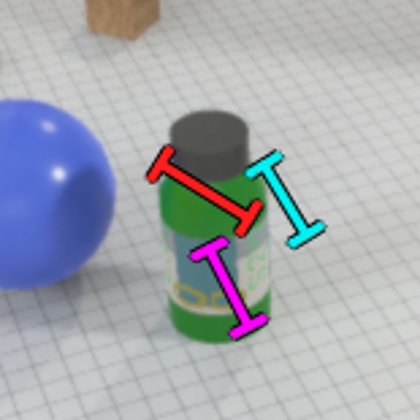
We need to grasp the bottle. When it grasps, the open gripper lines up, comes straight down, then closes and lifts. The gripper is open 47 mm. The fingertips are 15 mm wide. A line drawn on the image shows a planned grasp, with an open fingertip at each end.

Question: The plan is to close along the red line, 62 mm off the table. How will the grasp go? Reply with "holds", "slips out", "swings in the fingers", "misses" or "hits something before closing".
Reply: holds
